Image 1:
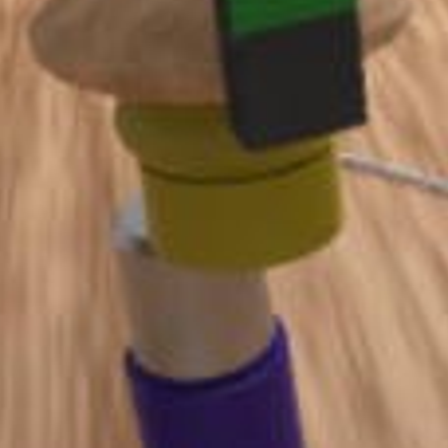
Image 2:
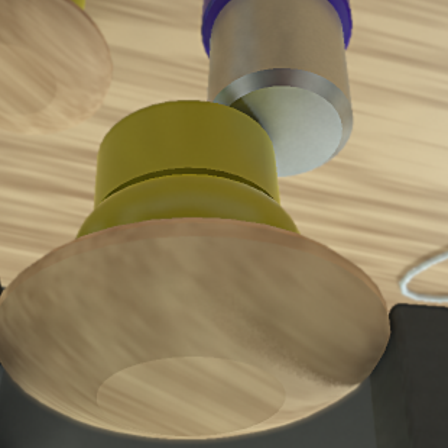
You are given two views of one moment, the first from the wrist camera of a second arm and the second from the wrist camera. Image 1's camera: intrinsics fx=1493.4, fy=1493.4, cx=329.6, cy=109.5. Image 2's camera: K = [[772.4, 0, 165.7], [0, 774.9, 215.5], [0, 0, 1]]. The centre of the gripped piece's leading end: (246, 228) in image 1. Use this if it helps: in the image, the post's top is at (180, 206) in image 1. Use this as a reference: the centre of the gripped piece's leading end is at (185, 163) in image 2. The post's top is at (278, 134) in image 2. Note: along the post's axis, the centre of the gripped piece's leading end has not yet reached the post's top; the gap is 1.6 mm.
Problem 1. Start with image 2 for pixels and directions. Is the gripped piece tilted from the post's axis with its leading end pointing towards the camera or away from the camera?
Towards

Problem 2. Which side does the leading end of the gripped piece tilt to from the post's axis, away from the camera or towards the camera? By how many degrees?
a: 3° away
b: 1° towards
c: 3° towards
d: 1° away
c

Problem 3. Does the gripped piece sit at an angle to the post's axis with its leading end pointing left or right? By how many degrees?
4° left

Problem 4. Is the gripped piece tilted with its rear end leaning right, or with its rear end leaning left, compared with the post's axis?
Right

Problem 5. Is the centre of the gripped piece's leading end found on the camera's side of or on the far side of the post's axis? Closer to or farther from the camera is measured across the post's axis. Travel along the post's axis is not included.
Far side

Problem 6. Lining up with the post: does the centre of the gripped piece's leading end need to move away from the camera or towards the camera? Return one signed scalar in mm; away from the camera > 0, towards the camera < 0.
-5.8

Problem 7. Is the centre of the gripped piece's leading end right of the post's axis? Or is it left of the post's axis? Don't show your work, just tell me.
Left

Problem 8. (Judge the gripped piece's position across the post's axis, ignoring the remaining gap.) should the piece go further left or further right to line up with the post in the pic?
further right
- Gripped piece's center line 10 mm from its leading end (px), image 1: (240, 170)
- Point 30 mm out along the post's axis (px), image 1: (151, 42)
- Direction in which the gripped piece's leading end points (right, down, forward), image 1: [0.09, 0.93, 0.35]
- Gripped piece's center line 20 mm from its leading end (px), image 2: (187, 257)
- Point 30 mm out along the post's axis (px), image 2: (283, 278)
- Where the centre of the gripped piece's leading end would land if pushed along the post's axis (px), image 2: (186, 156)
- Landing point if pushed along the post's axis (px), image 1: (248, 236)

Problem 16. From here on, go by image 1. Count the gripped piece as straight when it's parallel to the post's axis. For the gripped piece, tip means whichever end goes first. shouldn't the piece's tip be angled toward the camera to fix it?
no

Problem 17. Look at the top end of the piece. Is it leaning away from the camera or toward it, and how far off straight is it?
Away from the camera, 5 degrees

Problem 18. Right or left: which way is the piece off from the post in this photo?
It's off to the right.

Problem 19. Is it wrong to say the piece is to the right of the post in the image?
No
